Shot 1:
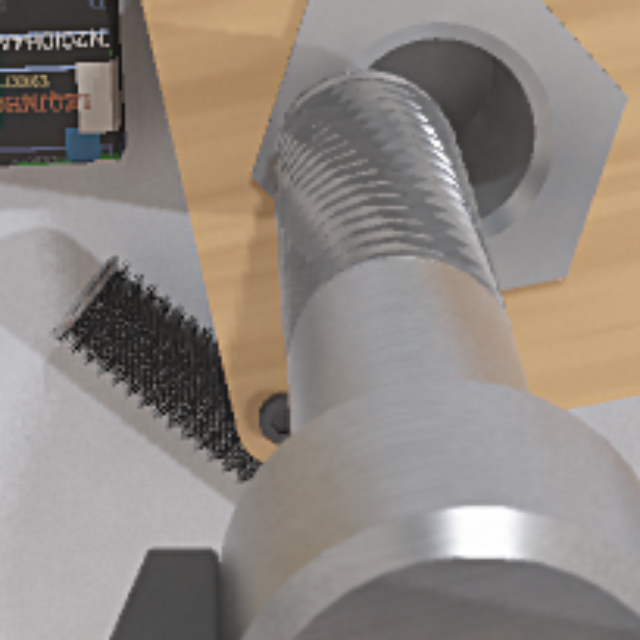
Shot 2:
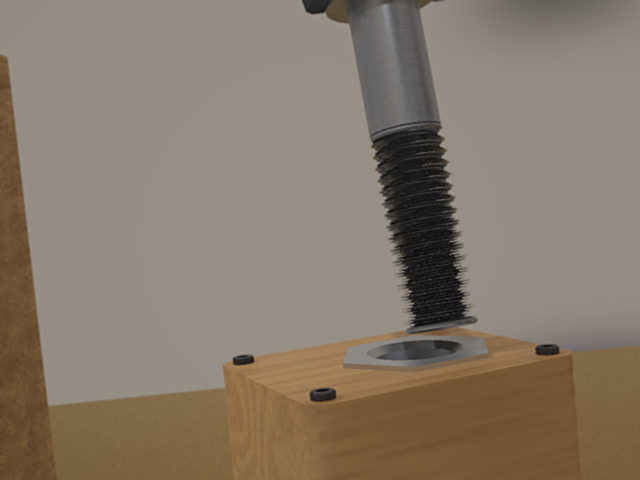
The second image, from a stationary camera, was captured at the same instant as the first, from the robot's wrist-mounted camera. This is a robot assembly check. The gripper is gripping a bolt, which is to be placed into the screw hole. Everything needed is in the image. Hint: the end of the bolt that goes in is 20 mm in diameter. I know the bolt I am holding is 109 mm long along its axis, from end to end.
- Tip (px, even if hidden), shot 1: [363, 154]
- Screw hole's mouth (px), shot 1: [438, 136]
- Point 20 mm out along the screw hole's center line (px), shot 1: [449, 167]
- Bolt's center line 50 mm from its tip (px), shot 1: [399, 348]
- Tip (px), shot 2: [441, 328]
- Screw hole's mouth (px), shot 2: [414, 349]
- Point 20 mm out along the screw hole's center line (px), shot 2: [408, 273]
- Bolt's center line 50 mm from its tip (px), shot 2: [407, 143]
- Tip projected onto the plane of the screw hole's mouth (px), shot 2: [443, 344]
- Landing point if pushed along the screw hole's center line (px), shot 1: [363, 148]
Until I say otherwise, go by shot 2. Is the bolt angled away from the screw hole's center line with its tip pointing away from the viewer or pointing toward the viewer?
Toward
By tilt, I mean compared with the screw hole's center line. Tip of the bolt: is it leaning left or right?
Right.
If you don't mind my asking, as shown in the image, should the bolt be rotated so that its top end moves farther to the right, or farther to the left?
Its top end should move 5° farther to the right.
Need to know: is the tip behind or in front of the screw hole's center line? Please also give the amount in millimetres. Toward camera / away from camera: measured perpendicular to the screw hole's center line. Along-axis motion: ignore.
Behind, 3.7 mm
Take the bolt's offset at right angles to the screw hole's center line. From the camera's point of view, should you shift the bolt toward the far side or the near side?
The near side
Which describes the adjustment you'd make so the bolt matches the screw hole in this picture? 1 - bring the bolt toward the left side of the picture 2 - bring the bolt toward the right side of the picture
1
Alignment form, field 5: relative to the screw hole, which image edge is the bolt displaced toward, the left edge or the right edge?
Right edge
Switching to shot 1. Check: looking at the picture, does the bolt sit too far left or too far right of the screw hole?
Too far left
